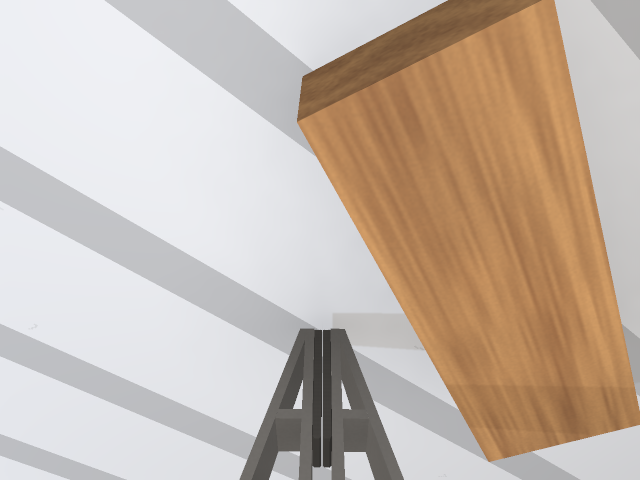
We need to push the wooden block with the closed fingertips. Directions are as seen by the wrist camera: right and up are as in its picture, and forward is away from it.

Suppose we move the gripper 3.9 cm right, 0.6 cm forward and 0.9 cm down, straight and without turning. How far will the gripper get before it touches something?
About 2.2 cm

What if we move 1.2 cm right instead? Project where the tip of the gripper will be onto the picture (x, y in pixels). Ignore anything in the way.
(366, 344)

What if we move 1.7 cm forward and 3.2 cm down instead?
(322, 435)
